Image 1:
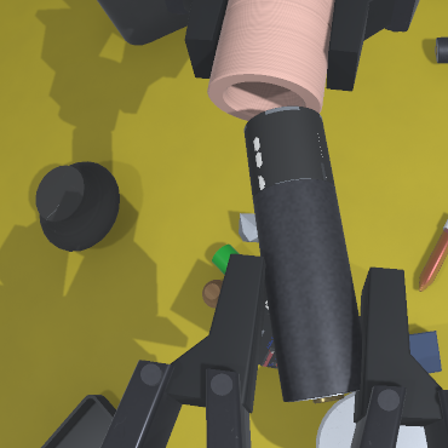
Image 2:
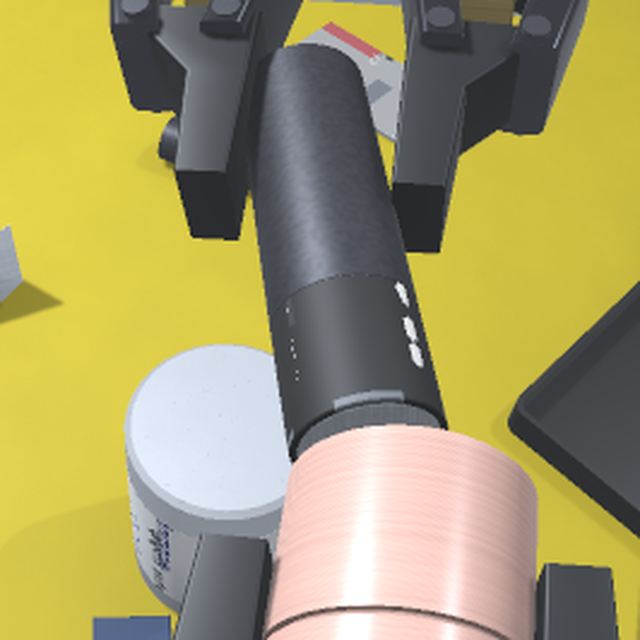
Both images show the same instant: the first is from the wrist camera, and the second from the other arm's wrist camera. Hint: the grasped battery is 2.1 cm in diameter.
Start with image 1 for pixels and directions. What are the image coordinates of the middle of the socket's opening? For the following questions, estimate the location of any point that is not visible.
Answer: [264, 101]

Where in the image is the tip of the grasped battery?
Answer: [283, 124]

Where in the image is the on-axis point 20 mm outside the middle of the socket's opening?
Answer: [252, 170]

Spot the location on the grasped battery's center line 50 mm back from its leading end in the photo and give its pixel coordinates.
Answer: [313, 312]

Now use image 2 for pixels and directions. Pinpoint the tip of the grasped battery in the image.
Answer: [369, 445]

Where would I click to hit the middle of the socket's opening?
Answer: [412, 496]

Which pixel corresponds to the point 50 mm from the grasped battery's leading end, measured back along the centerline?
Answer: [316, 172]

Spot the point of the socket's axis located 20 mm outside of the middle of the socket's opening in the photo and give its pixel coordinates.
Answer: [425, 372]

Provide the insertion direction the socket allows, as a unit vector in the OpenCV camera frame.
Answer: [-0.06, 0.82, -0.58]

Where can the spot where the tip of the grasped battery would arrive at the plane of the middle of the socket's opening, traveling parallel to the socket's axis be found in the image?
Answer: [364, 488]

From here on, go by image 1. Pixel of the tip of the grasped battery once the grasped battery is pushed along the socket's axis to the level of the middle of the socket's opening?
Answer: [286, 103]

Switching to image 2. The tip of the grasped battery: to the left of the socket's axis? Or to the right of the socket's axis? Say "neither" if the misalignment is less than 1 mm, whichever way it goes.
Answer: left

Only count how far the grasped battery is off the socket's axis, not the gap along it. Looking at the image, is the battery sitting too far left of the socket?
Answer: Yes

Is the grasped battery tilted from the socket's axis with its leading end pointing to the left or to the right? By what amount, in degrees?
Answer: right, 16 deg

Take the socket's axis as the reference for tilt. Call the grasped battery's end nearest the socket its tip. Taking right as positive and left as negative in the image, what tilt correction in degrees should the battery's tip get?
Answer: -16°

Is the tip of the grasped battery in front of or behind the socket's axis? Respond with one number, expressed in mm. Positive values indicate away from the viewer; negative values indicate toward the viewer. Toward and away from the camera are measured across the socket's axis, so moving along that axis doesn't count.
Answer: -0.5

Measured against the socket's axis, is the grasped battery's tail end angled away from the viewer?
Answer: no

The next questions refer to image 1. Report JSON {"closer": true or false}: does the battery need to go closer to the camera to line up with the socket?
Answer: {"closer": false}

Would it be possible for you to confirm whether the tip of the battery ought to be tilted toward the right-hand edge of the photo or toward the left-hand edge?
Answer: It ought to be tilted toward the right-hand edge.

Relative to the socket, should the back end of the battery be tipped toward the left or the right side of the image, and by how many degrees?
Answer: Toward the left side, 15 degrees
